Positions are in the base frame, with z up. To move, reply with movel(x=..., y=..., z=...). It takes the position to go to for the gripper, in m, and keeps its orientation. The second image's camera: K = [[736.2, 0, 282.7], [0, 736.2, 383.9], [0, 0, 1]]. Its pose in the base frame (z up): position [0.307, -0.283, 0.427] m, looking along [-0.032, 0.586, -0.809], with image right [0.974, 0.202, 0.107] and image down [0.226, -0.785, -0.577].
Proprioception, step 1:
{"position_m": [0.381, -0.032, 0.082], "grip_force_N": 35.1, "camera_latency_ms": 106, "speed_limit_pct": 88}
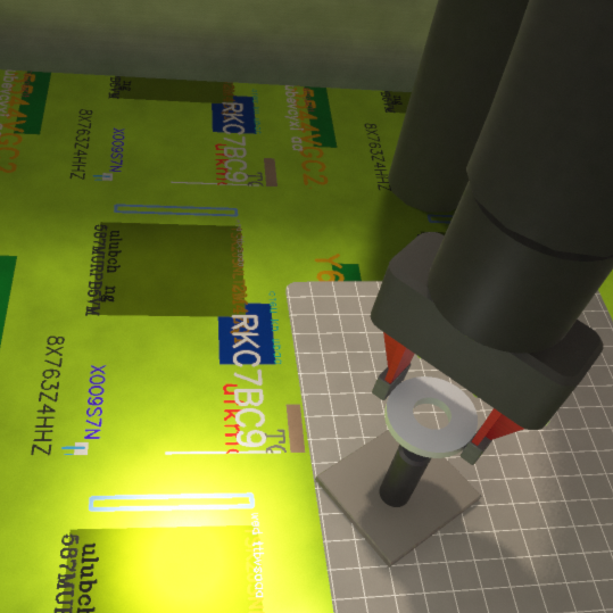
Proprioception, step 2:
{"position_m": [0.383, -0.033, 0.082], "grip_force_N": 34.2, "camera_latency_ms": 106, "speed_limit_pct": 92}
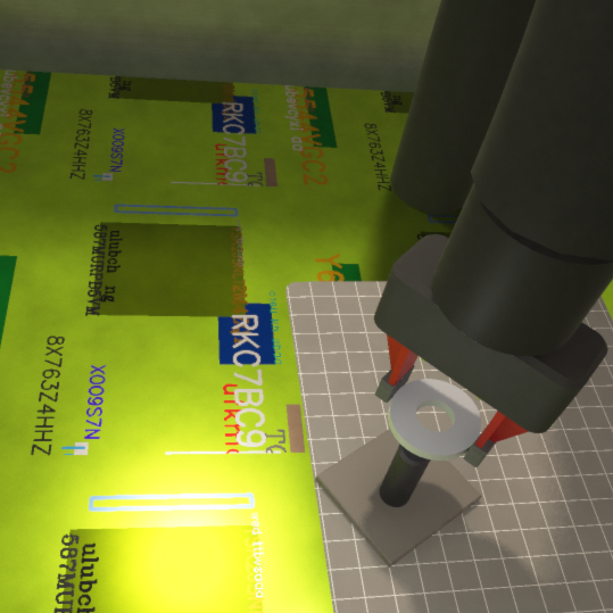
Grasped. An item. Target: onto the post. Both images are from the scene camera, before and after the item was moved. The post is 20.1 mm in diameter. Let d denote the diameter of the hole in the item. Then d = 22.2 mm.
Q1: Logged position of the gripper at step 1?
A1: [0.381, -0.032, 0.082]

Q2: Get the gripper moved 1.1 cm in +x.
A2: movel(x=0.394, y=-0.033, z=0.082)
